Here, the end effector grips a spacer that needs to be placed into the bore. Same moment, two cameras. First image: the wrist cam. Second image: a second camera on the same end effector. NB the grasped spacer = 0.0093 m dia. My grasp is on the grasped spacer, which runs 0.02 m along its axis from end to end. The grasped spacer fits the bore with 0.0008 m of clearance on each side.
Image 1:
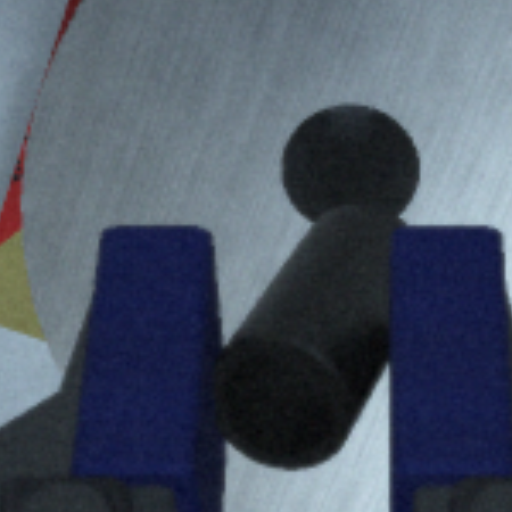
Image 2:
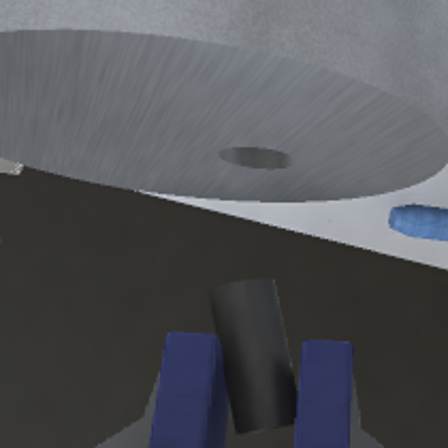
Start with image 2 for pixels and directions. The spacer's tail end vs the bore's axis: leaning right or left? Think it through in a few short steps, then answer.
Tip at [241, 286]
20 mm back along its center line: [270, 429]
If it were straight, that would be at [232, 432]
The difference has a component of 37.3 px right
At about 7.41 px/mm, that's 37.3 / 7.41 = 5.0 mm
Its tail end leans asin(5.0 / 20) = 14° that way, so its tip points left
Final answer: Right

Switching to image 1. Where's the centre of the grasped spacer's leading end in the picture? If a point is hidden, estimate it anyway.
[365, 265]

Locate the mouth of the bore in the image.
[350, 170]

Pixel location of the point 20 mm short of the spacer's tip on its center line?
[278, 405]

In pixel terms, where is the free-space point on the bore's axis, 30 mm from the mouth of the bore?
[344, 345]

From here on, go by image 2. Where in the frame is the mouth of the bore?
[257, 158]

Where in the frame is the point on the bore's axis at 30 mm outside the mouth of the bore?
[245, 375]

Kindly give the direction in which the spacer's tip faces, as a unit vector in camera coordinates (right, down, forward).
[-0.20, -0.98, 0.03]

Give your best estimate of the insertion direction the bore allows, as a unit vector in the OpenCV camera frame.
[0.05, -1.00, 0.04]

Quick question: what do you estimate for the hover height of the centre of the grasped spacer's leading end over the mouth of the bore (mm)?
17.9 mm

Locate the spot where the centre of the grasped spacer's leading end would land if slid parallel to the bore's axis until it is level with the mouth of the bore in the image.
[248, 157]

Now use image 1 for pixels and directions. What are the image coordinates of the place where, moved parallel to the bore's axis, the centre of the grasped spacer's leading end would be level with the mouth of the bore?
[366, 170]
